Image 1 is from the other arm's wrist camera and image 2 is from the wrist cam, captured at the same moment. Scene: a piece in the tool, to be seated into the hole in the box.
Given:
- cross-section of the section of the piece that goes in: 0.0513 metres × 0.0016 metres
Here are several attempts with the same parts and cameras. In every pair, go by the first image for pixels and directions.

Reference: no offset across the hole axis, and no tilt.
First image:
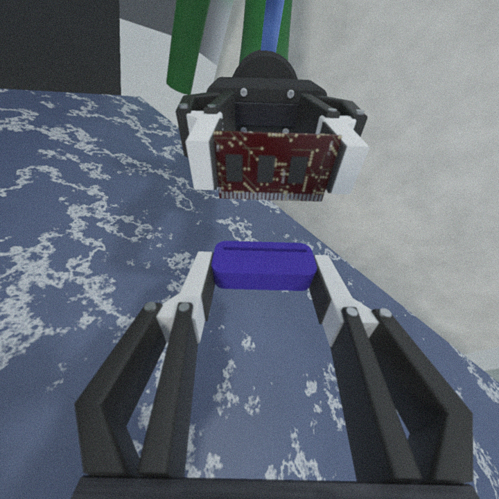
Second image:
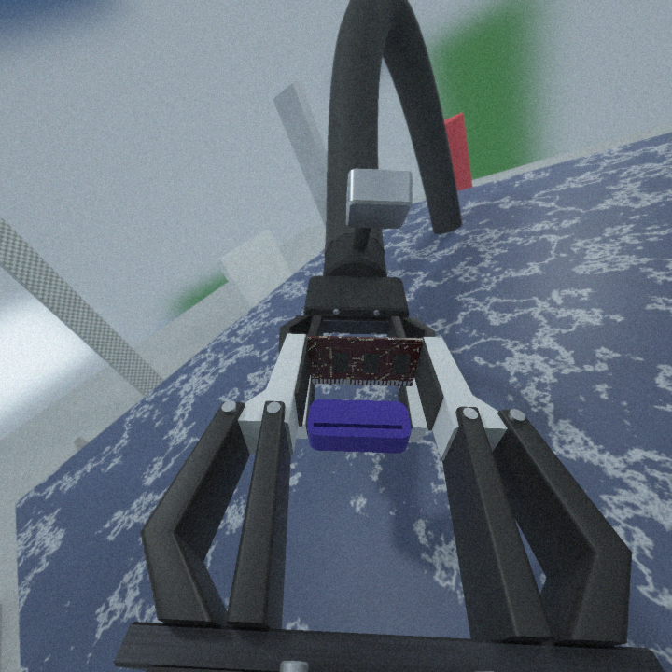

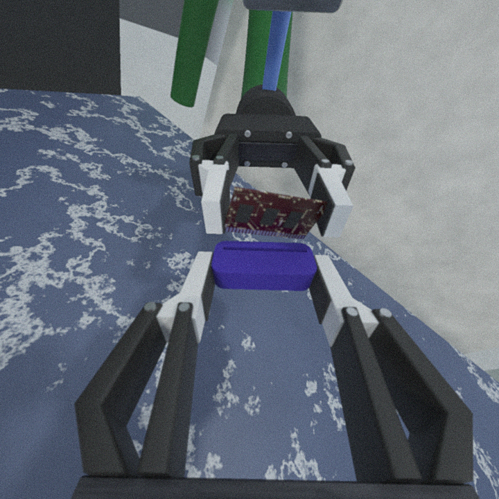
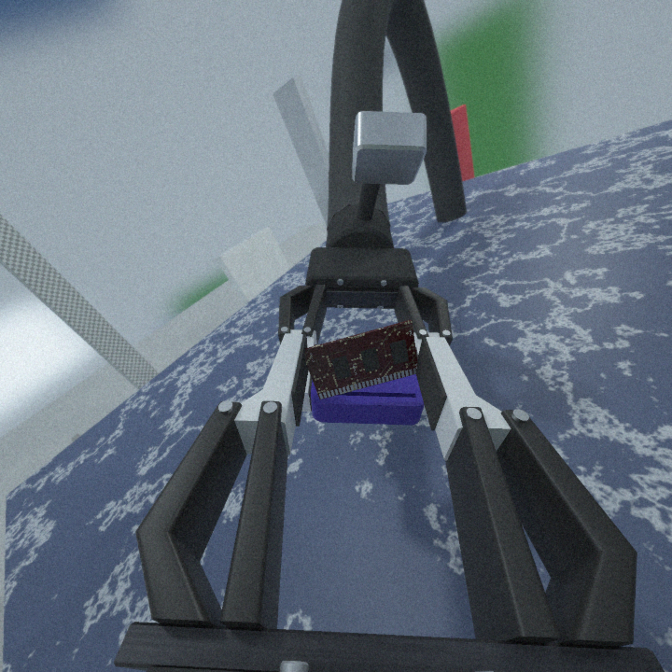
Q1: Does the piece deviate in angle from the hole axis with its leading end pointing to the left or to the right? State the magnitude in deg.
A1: 16 degrees left
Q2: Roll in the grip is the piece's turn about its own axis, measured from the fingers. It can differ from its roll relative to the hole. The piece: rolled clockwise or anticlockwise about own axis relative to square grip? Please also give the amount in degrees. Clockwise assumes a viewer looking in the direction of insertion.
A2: 8 degrees anticlockwise
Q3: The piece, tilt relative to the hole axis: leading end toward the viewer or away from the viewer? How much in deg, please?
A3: 6 degrees away
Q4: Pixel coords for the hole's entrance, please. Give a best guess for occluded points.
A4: [264, 249]

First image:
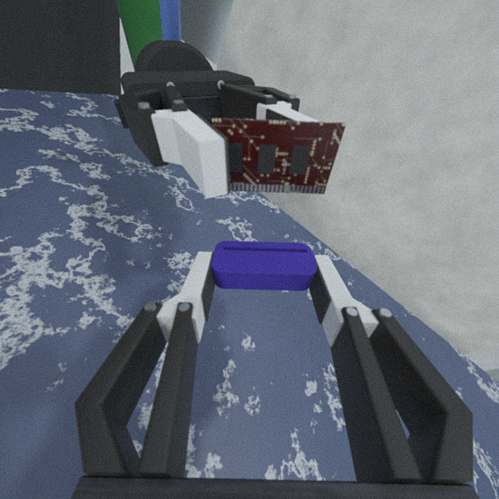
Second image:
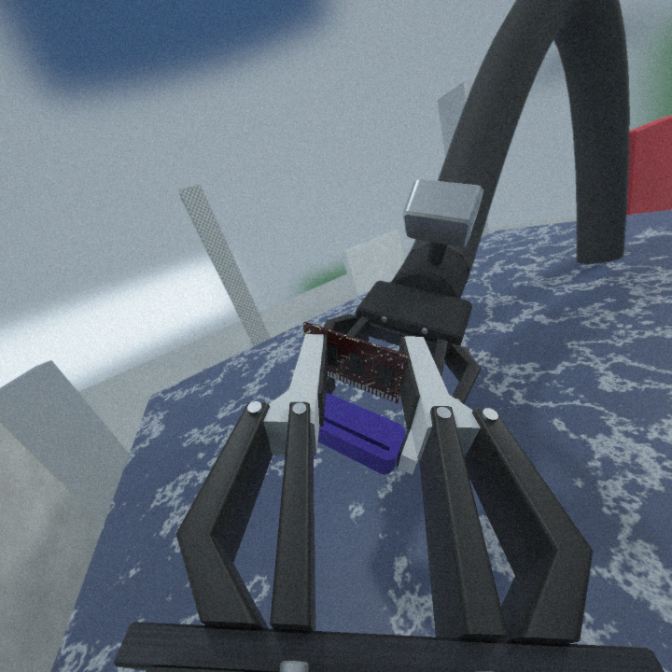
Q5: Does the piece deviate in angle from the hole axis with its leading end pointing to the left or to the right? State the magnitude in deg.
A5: 0 degrees
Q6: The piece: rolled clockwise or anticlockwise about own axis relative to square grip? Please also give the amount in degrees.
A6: 27 degrees clockwise
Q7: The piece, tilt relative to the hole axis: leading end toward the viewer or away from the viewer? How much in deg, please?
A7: 0 degrees
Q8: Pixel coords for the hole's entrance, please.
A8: [264, 249]

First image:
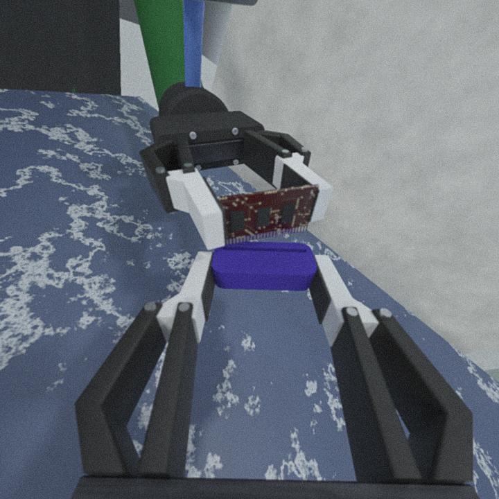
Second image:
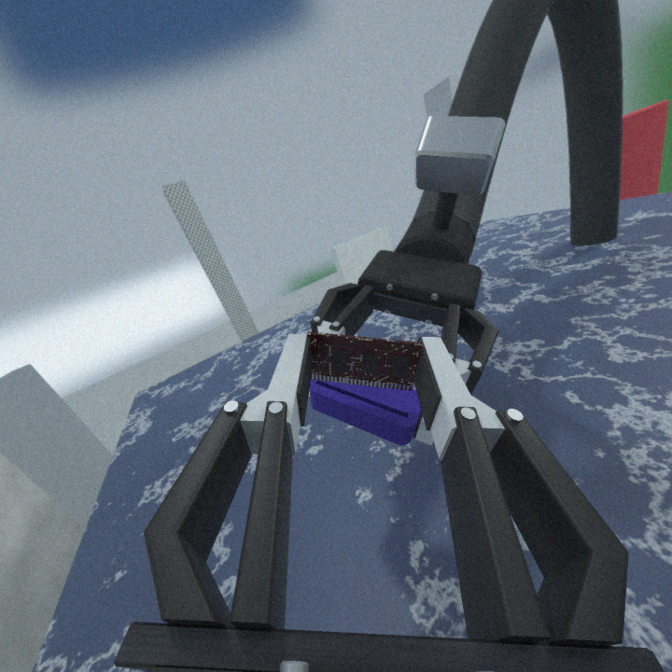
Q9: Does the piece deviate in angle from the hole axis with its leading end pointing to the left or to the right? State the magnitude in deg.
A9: 0 degrees
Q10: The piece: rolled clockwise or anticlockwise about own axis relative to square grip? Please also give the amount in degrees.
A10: 7 degrees clockwise
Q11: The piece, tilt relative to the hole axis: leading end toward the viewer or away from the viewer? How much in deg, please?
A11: 0 degrees
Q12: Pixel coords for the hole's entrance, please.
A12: [264, 249]
